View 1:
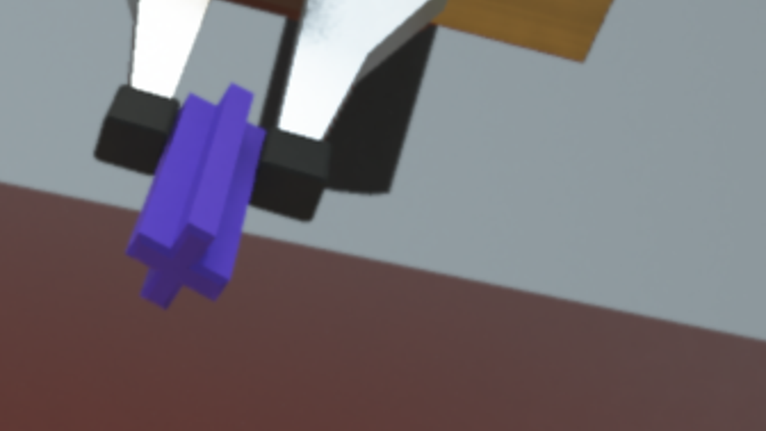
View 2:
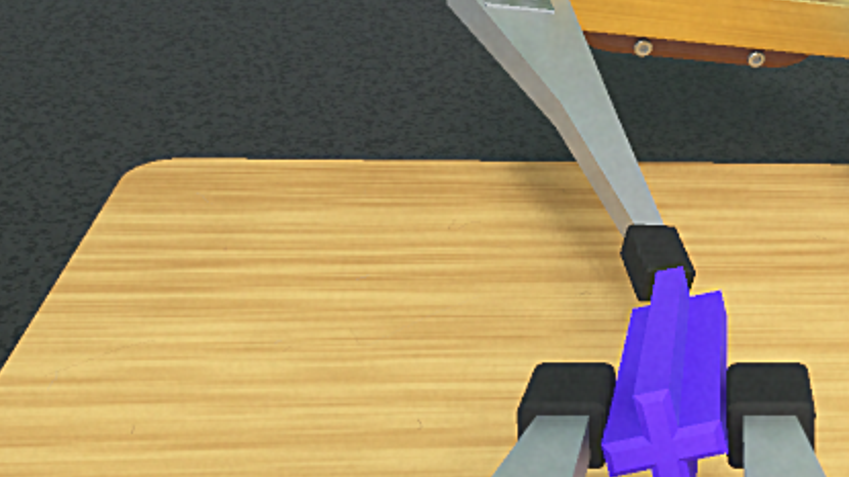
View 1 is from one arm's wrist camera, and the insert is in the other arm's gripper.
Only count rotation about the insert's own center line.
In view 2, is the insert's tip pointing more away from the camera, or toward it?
away
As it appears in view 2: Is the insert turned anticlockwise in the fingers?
yes
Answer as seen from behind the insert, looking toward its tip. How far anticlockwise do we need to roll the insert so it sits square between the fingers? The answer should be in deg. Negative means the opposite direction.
-12
